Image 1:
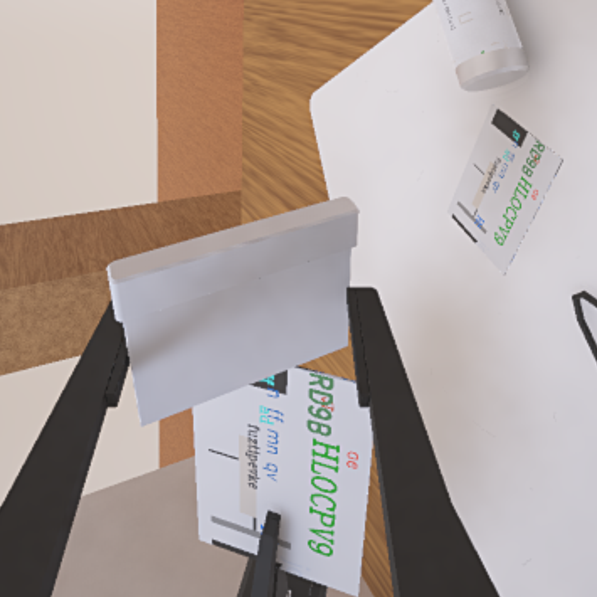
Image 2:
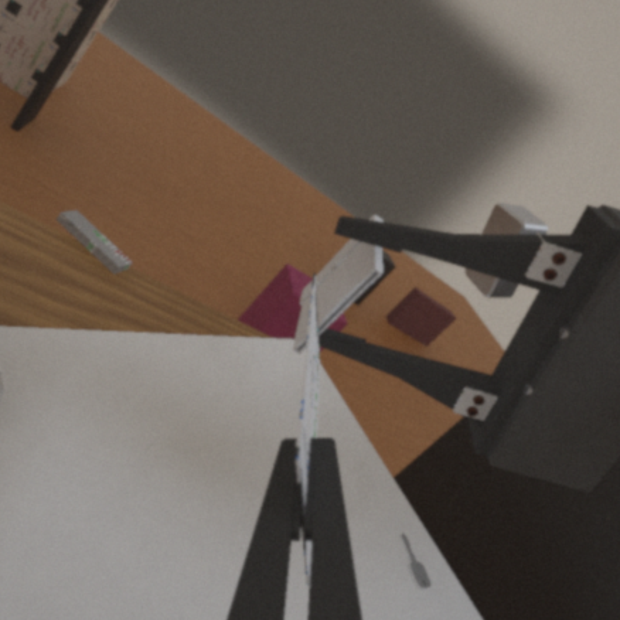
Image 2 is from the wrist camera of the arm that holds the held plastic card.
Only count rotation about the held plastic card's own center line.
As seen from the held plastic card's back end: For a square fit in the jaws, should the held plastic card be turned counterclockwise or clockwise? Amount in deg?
0°
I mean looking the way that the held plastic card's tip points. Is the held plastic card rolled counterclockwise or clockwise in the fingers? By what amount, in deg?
0°
